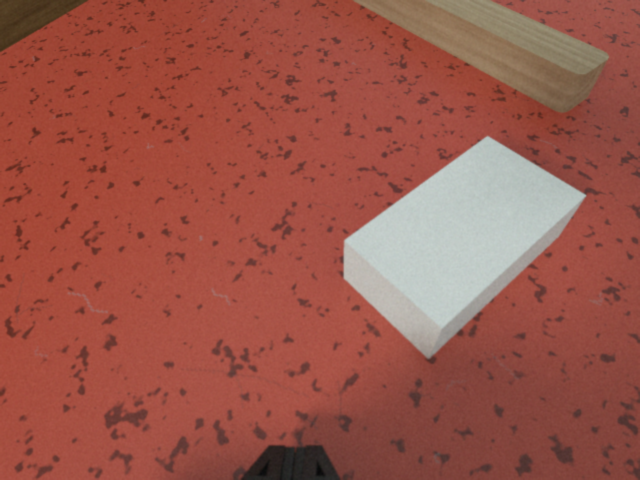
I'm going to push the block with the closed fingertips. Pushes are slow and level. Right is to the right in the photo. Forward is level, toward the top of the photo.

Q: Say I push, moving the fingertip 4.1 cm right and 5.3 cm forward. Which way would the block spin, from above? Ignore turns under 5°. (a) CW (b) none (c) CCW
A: b

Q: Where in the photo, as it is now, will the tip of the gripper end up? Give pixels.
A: (439, 268)

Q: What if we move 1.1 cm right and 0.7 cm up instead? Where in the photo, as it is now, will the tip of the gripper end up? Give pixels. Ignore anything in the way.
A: (345, 459)

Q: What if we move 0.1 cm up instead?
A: (296, 464)

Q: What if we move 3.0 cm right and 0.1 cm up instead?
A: (426, 463)

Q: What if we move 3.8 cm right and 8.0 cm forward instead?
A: (417, 200)
